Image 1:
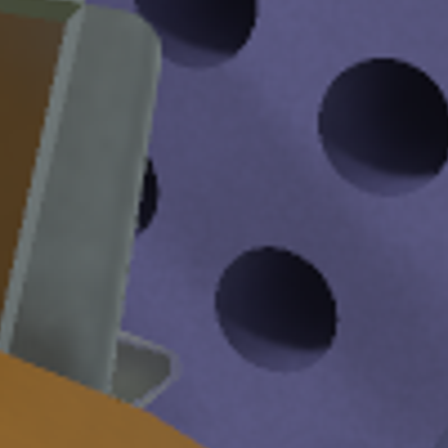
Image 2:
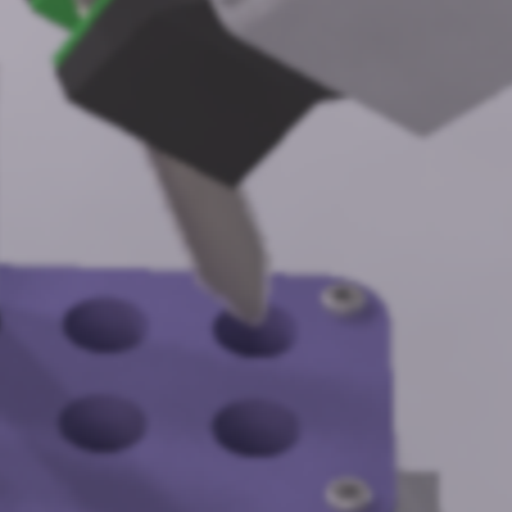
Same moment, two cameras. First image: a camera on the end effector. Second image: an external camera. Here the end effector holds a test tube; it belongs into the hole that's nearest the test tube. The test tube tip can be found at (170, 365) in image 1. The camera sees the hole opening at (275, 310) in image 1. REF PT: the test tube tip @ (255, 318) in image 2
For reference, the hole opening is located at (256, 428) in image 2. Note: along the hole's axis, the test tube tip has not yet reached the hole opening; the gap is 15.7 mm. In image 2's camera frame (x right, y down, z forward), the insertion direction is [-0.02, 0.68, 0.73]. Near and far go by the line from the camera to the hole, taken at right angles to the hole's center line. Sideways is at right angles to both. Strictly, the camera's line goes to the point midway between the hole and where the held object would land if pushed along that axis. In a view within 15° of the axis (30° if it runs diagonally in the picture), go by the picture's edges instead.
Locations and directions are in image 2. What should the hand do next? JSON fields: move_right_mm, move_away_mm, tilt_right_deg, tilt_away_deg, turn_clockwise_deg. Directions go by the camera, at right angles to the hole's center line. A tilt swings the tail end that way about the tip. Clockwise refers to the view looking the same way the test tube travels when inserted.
{"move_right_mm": 0.9, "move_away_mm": -0.1, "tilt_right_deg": 20, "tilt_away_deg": 4, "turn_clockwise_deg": 0}
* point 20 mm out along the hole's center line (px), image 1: (149, 393)
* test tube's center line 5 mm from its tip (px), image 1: (117, 373)
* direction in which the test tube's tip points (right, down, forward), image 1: [0.84, -0.13, 0.53]
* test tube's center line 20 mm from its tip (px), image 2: (199, 185)
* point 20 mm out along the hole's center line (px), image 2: (265, 288)
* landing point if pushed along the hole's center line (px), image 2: (248, 427)
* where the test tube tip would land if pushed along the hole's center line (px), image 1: (267, 302)
